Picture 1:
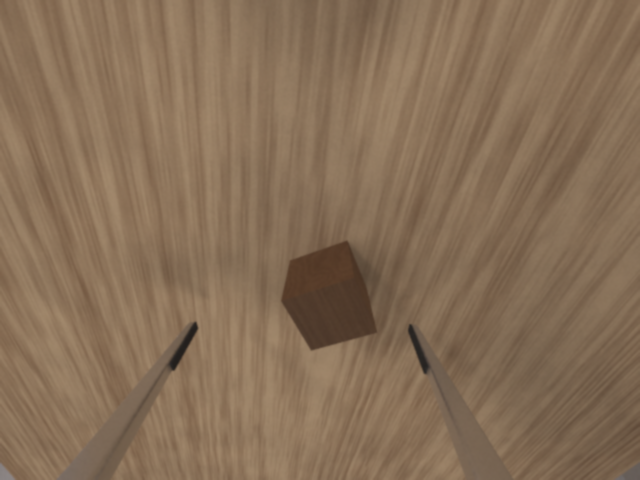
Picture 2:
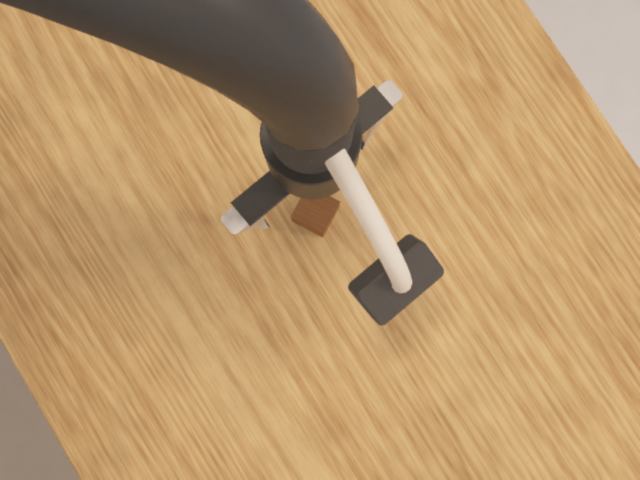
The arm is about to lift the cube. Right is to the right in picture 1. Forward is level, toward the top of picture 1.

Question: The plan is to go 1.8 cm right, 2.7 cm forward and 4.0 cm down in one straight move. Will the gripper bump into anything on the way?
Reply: Yes.
